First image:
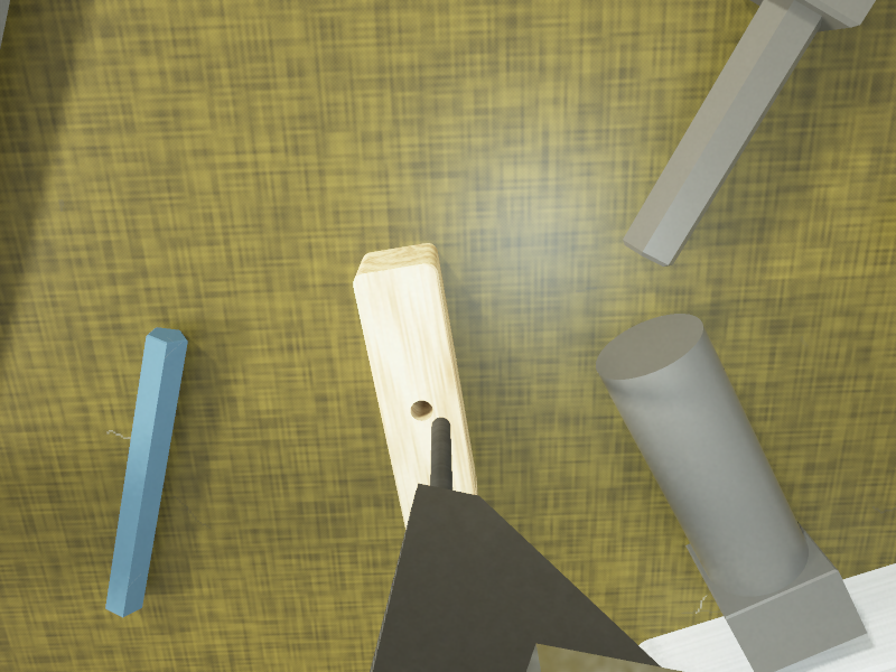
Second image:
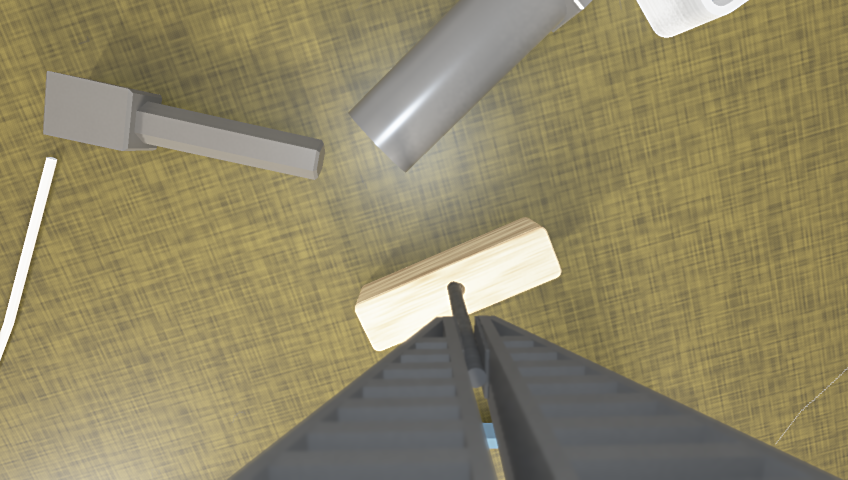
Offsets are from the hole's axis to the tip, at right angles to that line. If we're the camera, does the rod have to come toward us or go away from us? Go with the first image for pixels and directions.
away from us
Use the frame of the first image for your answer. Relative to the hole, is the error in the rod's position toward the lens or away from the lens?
Toward the lens
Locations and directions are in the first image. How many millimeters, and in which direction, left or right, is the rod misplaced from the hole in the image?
4.6 mm, right
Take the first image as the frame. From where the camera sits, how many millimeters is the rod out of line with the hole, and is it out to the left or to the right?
4.6 mm, to the right
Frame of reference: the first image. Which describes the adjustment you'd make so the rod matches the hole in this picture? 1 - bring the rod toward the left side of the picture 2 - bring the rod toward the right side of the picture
1
